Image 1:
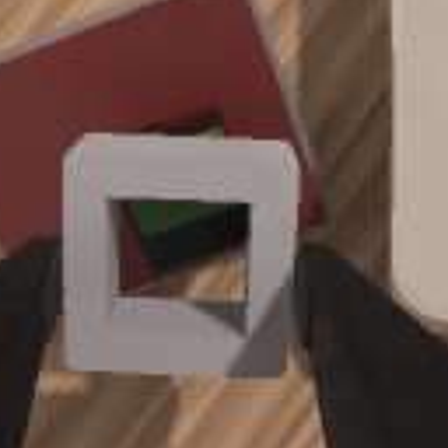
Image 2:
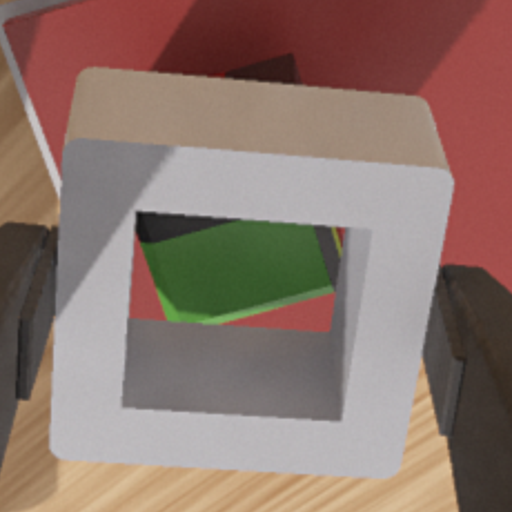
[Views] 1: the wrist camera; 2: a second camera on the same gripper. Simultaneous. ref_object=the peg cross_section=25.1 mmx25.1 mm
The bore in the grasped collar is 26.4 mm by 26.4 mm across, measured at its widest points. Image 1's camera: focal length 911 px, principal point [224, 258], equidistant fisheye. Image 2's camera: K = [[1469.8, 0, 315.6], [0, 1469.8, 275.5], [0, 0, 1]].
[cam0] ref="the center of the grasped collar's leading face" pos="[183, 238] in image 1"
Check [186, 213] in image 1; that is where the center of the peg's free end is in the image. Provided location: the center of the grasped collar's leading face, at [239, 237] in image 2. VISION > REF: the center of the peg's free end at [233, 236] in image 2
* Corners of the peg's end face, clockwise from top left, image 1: [121, 186], [216, 151], [250, 240], [158, 272]
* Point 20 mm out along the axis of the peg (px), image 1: [186, 250]
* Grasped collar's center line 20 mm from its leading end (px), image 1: [177, 268]
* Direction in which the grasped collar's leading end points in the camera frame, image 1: [0.00, -0.30, 0.95]
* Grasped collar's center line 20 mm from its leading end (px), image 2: [243, 320]
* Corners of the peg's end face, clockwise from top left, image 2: [131, 185], [287, 141], [332, 285], [181, 326]
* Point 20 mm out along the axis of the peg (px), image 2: [230, 299]
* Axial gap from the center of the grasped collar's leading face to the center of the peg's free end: 7.2 mm
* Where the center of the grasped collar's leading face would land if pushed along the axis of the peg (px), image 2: [240, 216]
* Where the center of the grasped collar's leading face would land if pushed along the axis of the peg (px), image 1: [183, 226]
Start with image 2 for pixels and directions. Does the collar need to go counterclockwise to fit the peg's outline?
Yes
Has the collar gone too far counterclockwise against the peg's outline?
No
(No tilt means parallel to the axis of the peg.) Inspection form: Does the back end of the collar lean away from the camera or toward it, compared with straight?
The back end leans 6° away from the camera.
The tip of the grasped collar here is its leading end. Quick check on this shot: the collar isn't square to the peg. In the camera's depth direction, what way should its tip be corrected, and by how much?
Away from the camera, 6°
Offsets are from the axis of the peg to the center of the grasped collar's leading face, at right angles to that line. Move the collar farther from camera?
Yes
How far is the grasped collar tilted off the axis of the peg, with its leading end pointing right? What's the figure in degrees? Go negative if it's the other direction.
-2
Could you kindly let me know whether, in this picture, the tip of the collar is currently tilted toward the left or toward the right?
The tip is tilted toward the left.
